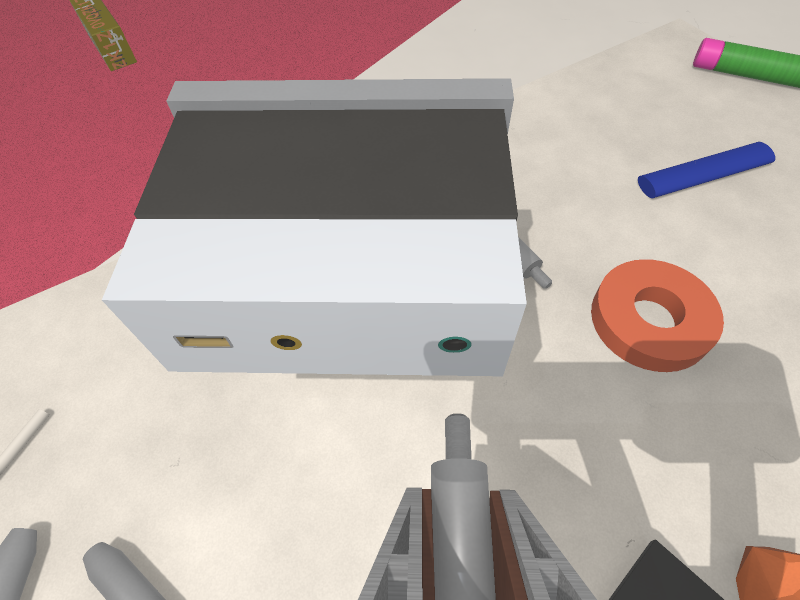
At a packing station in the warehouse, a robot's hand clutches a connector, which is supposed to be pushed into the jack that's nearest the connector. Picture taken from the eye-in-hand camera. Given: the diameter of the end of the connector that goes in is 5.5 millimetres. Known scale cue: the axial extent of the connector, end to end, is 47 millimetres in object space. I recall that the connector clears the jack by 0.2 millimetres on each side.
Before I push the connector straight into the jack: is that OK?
Yes. It's lined up and straight, so guide it straight in.
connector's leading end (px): x=457, y=416
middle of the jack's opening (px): x=454, y=344
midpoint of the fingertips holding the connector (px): x=459, y=523
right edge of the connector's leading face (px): x=465, y=416
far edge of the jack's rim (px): x=454, y=350
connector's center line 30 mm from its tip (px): x=462, y=567
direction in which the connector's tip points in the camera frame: [0.03, -0.84, 0.55]
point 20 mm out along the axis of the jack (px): x=457, y=424
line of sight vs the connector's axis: 69°

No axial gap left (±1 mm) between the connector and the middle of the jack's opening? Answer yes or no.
no
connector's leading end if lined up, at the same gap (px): x=457, y=416
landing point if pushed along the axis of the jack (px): x=454, y=344
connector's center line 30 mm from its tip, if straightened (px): x=462, y=567
